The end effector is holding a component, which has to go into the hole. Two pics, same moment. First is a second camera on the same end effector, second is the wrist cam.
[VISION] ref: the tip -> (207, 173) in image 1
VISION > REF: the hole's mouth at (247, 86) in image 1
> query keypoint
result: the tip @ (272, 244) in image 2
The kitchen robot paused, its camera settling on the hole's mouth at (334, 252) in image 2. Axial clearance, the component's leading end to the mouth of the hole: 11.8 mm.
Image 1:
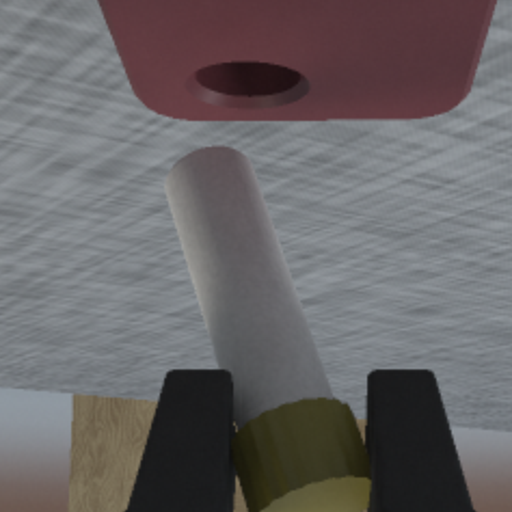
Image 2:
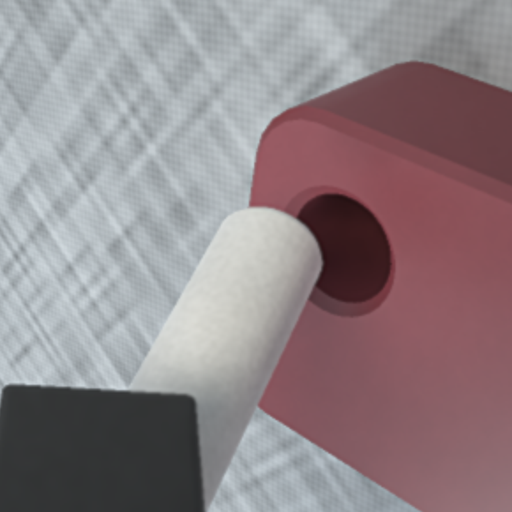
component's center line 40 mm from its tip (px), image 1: (292, 435)
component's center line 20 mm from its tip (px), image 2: (201, 381)
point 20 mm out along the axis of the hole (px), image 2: (226, 316)
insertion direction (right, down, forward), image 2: [0.70, -0.39, 0.61]
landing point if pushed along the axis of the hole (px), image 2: (334, 210)
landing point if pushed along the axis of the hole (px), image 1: (208, 89)
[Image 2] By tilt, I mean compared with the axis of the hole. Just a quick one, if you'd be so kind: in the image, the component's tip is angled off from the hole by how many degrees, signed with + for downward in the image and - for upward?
-25°
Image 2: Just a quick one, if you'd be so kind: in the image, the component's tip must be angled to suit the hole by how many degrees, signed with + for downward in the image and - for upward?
+25°
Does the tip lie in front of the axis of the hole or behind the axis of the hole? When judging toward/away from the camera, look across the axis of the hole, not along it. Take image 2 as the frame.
in front
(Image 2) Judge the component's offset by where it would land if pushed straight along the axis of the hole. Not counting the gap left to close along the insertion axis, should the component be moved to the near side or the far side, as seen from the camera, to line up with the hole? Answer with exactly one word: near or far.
far
